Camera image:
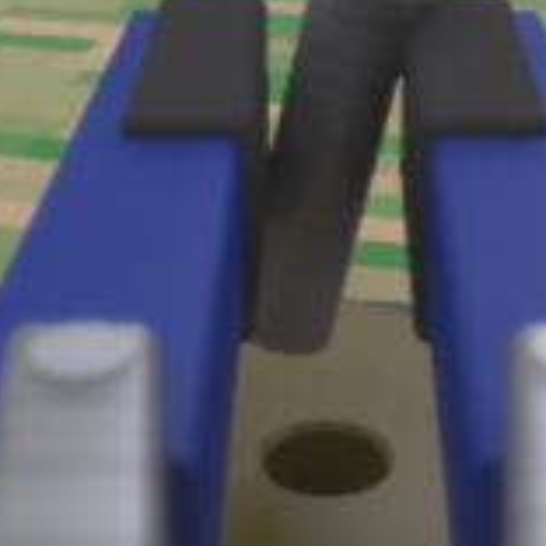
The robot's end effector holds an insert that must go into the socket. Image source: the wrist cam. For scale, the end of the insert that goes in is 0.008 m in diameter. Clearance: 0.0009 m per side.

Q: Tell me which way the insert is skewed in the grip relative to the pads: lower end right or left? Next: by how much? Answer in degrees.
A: left, 13.1°
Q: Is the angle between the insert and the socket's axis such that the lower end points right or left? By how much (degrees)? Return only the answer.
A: left, 12.2°
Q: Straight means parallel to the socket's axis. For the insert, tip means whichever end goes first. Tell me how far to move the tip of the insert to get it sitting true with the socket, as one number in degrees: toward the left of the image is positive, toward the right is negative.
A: -12.2°
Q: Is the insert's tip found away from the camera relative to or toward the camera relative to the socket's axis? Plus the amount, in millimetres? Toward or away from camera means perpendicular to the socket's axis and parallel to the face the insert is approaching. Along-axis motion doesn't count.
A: away, 3.4 mm
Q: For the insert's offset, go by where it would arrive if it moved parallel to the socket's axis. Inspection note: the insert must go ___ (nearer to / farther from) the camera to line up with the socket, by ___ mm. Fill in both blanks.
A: Nearer to, 3.4 mm
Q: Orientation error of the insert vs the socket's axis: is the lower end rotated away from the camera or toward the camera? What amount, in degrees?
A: away, 0.9°
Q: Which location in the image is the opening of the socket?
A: [326, 457]
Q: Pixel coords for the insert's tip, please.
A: [280, 328]
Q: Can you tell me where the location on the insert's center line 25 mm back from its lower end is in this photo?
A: [354, 33]
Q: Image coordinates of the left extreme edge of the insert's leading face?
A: [230, 318]
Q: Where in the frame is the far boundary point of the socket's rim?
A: [325, 424]
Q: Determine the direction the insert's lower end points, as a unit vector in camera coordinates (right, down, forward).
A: [-0.23, 0.91, 0.34]
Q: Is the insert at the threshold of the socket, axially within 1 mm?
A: no
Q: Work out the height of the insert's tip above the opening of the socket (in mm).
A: 9.5 mm
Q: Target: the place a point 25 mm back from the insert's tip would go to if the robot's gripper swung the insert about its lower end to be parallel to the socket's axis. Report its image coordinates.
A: [282, 24]
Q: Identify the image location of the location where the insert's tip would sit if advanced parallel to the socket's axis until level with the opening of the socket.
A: [280, 433]
